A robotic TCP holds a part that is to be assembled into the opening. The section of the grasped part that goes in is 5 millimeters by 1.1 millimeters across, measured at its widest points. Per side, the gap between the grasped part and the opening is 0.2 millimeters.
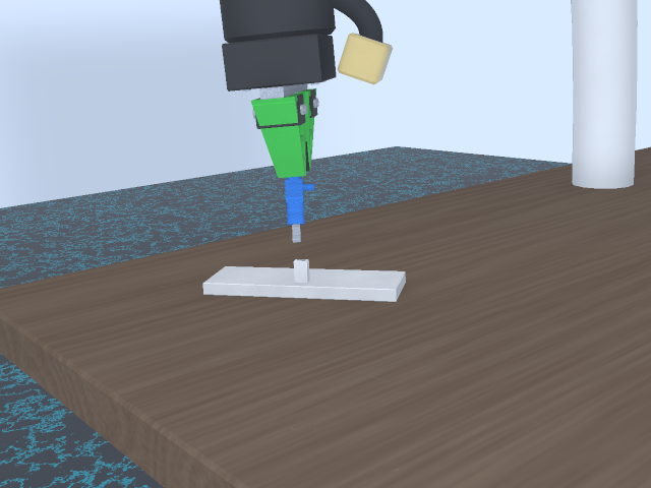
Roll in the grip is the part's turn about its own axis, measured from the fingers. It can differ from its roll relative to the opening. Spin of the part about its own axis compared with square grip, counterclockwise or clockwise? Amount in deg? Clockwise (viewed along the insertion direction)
Unclear from this view: probably between 31° clockwise and 27° counterclockwise. I'd look again from closer, or from another side.

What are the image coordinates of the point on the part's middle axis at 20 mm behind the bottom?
[295, 210]

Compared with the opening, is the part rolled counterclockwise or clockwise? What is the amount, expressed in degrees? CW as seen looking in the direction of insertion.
Can't tell exactly from this view: probably between 26° clockwise and 33° counterclockwise. A closer look or another angle would help.

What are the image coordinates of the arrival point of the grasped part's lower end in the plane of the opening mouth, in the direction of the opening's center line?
[297, 260]

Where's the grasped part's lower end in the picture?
[296, 242]

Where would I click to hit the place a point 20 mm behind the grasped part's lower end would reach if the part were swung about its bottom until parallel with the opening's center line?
[295, 210]

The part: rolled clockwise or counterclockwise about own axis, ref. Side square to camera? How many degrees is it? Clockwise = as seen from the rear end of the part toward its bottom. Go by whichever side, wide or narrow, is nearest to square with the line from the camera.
Unclear from this view: probably between 30° clockwise and 29° counterclockwise. I'd look again from closer, or from another side.

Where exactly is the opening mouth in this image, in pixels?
[301, 260]

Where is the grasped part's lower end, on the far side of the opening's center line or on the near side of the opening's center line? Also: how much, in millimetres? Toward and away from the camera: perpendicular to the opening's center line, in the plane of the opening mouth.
Can't tell exactly from this view: somewhere between 5.0 mm to the near side and 6.0 mm to the far side. I'd look again from closer, or from another side.

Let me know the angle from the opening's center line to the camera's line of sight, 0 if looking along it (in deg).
75

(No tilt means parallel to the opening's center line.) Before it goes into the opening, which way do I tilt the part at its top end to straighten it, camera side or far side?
Camera side
